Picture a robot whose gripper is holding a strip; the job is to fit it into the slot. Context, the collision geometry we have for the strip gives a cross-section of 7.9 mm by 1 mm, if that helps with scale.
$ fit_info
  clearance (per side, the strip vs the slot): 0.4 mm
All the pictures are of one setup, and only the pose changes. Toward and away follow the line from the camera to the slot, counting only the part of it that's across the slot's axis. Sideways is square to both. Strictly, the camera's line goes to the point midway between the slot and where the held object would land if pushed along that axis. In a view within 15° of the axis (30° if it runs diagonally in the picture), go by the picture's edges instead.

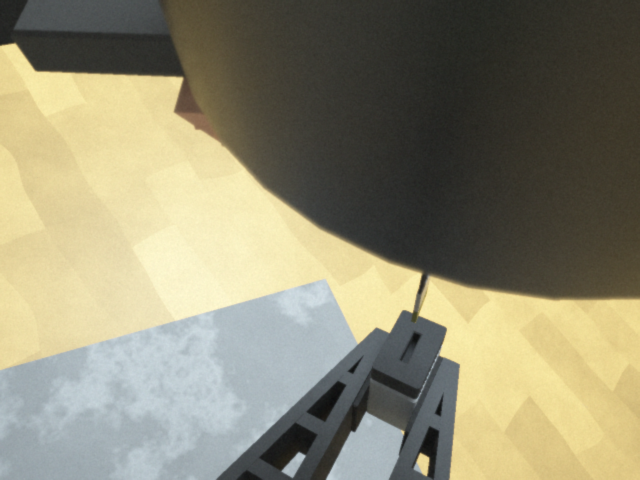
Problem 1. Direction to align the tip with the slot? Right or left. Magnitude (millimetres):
Right, 0.1 mm

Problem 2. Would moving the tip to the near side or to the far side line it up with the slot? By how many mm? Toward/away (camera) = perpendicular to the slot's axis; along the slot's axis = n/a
Near side, 0.1 mm

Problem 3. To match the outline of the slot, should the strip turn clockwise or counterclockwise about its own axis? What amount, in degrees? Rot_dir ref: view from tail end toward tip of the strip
Clockwise, 5°

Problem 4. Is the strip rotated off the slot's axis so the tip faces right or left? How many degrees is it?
0°
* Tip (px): (418, 307)
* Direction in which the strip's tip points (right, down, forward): [0.02, 0.66, 0.75]

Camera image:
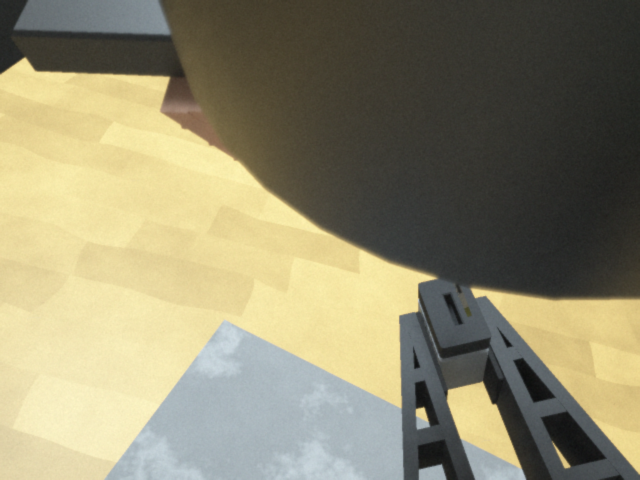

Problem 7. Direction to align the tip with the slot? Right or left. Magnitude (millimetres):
Left, 2.1 mm

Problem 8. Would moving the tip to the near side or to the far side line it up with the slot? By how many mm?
Far side, 4.5 mm

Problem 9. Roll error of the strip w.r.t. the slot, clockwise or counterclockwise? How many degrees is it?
0°

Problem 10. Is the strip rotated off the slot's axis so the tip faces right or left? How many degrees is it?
Right, 13°
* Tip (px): (463, 300)
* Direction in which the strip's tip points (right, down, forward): [0.39, 0.55, 0.74]

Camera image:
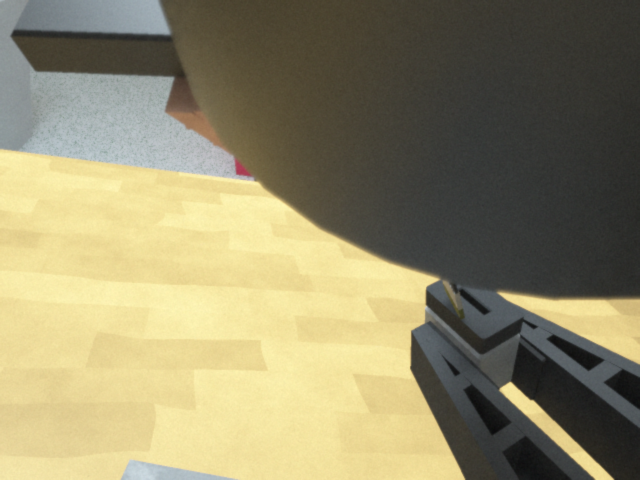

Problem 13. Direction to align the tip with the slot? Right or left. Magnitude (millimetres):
Right, 3.7 mm

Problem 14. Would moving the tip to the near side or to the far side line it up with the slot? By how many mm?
Far side, 3.1 mm

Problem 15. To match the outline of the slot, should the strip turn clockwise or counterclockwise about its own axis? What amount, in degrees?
Counterclockwise, 17°

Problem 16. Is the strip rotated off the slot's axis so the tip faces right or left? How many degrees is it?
Right, 9°
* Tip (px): (454, 304)
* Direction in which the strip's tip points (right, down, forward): [0.32, 0.60, 0.73]

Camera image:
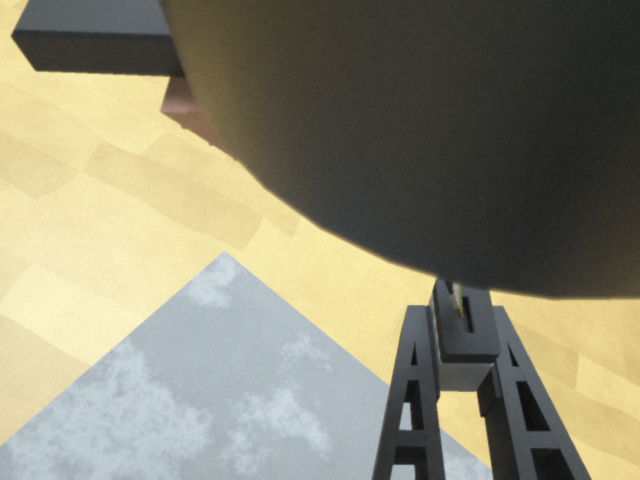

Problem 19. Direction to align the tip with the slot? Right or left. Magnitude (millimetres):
Right, 2.5 mm

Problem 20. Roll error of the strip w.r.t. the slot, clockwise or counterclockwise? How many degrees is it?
Clockwise, 5°

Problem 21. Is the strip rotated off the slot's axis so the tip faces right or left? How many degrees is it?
Right, 19°
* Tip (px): (459, 301)
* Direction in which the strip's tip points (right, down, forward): [0.38, 0.56, 0.74]

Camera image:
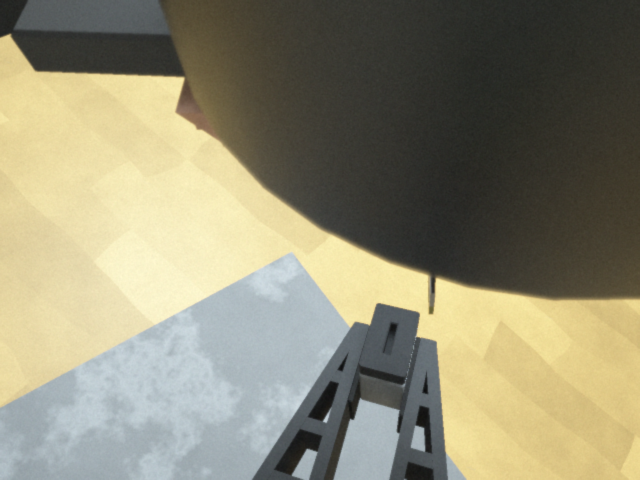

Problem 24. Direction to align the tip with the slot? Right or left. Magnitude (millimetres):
Left, 8.1 mm

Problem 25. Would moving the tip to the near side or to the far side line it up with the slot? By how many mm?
Far side, 0.3 mm

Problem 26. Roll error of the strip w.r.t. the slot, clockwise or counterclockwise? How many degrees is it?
Counterclockwise, 12°

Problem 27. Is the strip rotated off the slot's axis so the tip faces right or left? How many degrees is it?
Right, 3°
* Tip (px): (430, 297)
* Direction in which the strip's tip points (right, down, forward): [0.14, 0.53, 0.84]

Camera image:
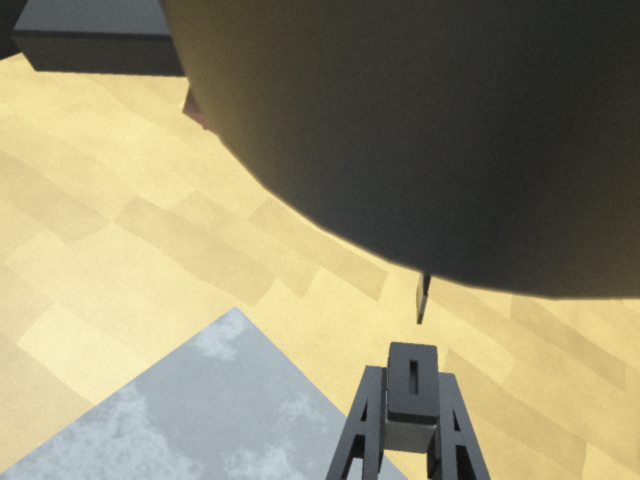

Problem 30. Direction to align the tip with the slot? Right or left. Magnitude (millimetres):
Right, 2.2 mm

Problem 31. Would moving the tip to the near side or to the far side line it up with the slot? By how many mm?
Near side, 3.7 mm

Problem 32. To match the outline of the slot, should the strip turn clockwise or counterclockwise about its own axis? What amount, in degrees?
Clockwise, 1°

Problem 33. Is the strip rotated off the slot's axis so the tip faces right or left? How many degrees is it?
0°
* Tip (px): (418, 308)
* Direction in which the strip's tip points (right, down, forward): [0.01, 0.68, 0.74]

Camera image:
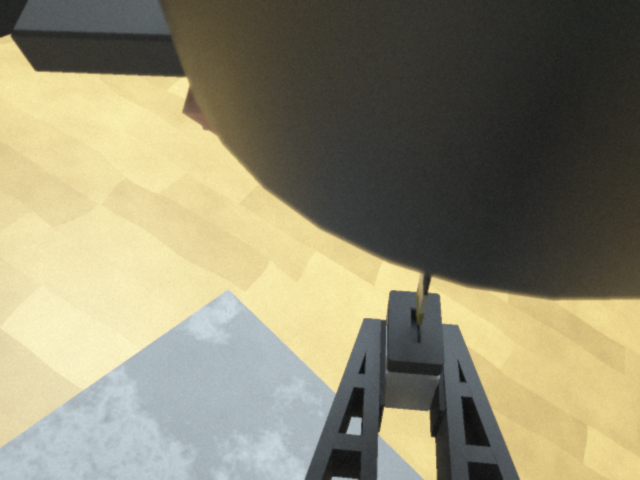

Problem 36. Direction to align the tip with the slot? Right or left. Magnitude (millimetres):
0.0 mm

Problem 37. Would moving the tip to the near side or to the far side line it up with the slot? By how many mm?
0.0 mm

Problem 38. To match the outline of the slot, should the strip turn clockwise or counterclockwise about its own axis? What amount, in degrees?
0°

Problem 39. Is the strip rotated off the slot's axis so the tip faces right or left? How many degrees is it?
0°
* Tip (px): (418, 309)
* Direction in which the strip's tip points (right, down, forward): [0.01, 0.68, 0.74]

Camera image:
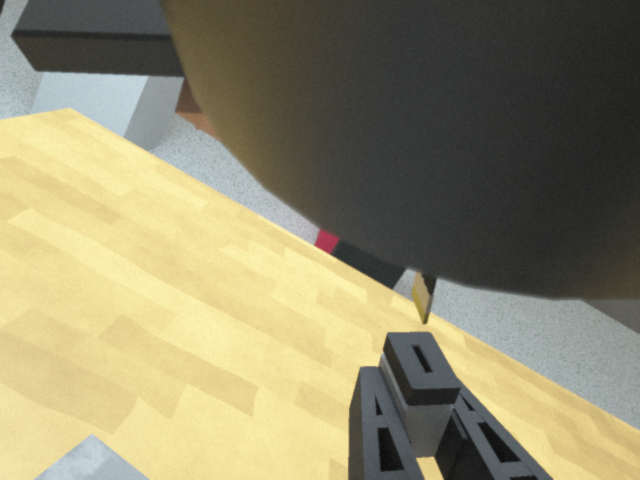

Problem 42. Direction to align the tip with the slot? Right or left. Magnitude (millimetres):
Right, 3.9 mm

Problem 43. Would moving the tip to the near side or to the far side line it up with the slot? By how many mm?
Far side, 2.2 mm

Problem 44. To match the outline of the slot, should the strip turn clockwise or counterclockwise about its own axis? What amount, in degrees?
Clockwise, 1°

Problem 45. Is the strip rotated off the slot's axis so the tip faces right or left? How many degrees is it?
Right, 2°
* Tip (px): (419, 309)
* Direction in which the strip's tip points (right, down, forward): [0.01, 0.68, 0.74]
